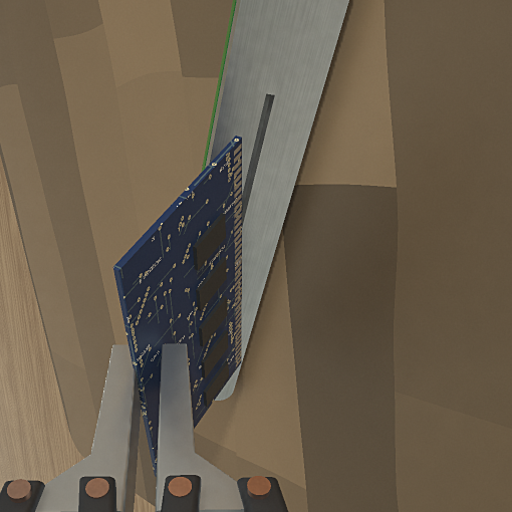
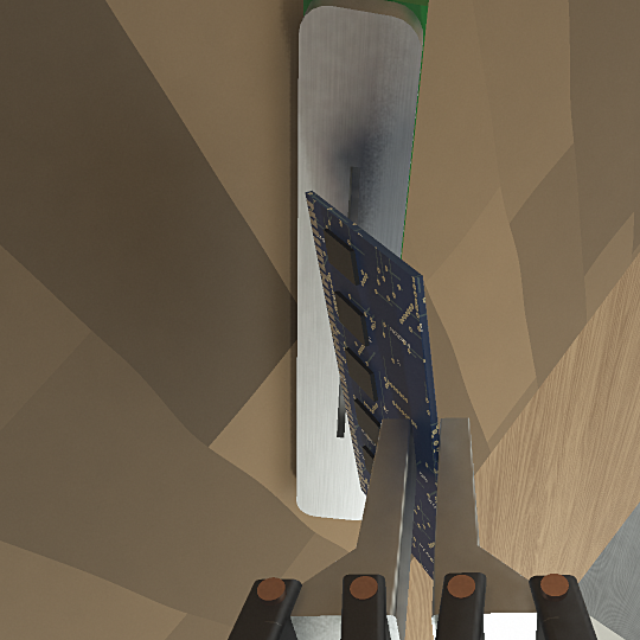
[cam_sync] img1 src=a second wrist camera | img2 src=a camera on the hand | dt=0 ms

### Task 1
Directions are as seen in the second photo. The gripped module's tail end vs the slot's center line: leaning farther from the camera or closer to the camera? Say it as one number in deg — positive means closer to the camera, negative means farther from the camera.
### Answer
16

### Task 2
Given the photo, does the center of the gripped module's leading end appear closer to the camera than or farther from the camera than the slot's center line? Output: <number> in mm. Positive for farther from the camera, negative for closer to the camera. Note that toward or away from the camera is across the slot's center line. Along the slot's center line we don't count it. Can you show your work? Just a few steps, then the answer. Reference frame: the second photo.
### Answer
The second photo: leading end at (339, 358), slot at (346, 321)
The first photo: leading end at (239, 267), slot at (236, 233)
Let g be the gap along the axis, d the offset away from the second photo's camera, and s the offset to the right in the second photo
s ≈ -0.2 mm
In the second photo it looks 9.1 mm out along the axis: 0.6 g + 0.8 d = 9.1
In the first photo it looks 9.2 mm out along the axis: 0.58 g - 0.77 d - 0.29 s = 9.2
Solving: g = 15.5 mm, d = -0.2 mm
Answer: -0.2

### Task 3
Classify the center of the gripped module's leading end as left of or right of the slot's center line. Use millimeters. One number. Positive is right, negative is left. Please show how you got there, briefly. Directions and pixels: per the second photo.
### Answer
Leading end at (339, 358), slot at (346, 321)
Gap along the axis ≈ 15.5 mm
Pushed straight in, it lands at (346, 320)
Its miss has a component of 0.7 px left
Scale that way ≈ 4.04 px/mm
Offset = 0.7 / 4.04 = 0.2 mm
Answer: -0.2

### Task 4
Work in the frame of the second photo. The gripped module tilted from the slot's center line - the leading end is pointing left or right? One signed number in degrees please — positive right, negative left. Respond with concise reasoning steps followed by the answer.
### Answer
Leading end at (339, 358)
30 mm back along its center line: (396, 419)
If it were straight, that would be at (323, 447)
The difference has a component of 67.1 px right
At about 4.72 px/mm, that's 67.1 / 4.72 = 14.2 mm
Its tail end leans asin(14.2 / 30) = 28° that way, so its leading end points left
Answer: -28

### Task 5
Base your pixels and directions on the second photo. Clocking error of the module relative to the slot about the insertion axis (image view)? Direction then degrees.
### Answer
CCW 10 deg
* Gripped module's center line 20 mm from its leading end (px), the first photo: (201, 315)
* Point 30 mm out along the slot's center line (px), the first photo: (241, 301)
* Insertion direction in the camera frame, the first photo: [0.00, -0.73, 0.68]
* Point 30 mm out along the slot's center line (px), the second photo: (332, 399)
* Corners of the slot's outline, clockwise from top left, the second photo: (350, 172), (360, 173), (344, 434), (336, 433)
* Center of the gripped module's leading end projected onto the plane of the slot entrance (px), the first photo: (237, 234)
